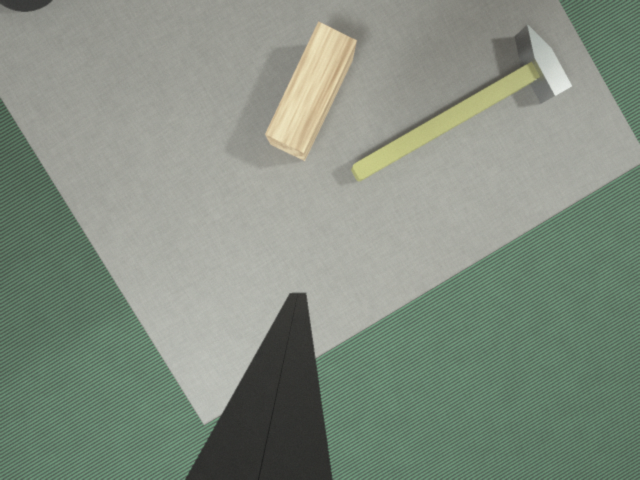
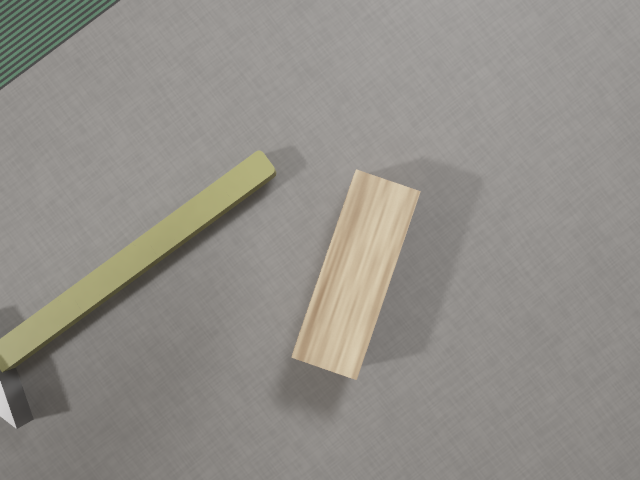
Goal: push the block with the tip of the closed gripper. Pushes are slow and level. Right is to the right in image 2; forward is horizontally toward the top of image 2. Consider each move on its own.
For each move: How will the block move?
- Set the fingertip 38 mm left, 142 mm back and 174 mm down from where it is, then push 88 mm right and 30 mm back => It slides, and turns clockwise by about 45° (seen from above).
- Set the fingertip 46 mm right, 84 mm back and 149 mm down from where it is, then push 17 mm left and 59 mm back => It slides along with almost no turn.
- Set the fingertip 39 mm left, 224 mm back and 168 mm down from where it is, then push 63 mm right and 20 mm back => It slides, and turns counterclockwise by about 35° (seen from above).
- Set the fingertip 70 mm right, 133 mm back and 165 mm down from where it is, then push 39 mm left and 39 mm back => It slides, and turns counterclockwise by about 20° (seen from above).
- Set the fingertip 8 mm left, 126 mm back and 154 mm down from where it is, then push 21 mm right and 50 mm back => It slides, and turns clockwise by about 10° (seen from above).
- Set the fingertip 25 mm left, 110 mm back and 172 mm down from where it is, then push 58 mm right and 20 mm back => It slides, and turns clockwise by about 15° (seen from above).
